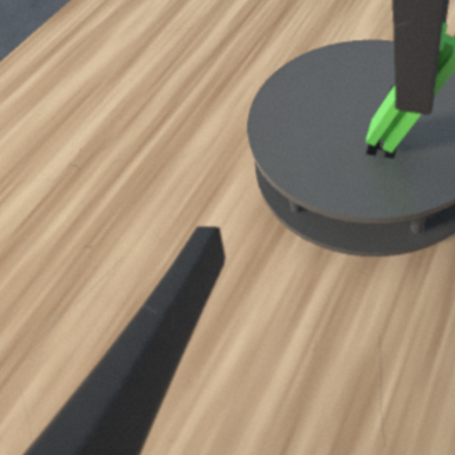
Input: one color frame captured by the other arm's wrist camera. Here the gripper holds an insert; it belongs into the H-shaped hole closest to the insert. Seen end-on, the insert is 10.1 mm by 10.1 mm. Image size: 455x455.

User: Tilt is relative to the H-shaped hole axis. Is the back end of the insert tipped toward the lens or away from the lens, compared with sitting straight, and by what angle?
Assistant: Toward the lens, 14°

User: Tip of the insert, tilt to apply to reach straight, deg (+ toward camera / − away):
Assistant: 14°

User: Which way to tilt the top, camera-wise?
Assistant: Away from the camera.

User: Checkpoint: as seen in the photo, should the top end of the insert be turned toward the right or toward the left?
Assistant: left

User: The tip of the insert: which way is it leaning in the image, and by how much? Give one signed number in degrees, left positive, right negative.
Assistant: 19°
